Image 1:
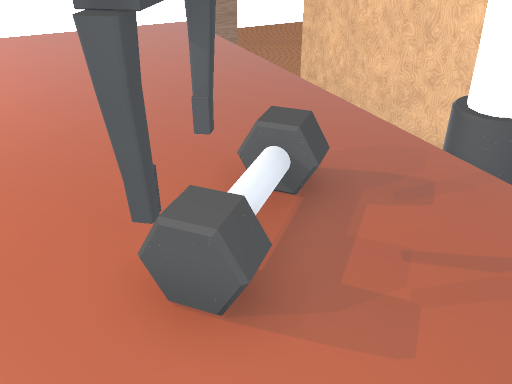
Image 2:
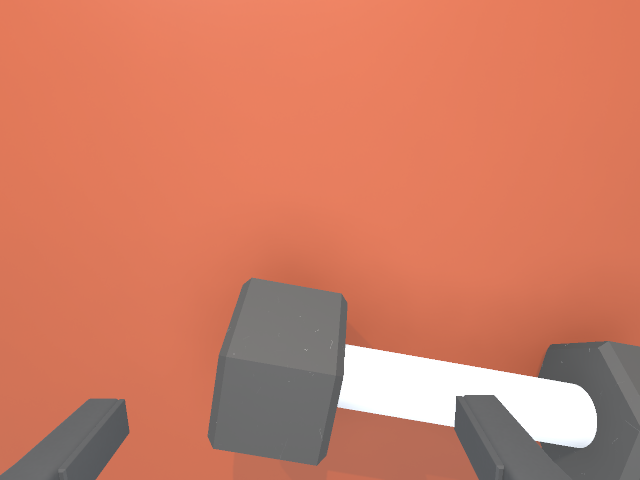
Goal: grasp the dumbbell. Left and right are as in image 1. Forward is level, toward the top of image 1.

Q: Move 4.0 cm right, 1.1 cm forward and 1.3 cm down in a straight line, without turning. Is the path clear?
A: Yes.
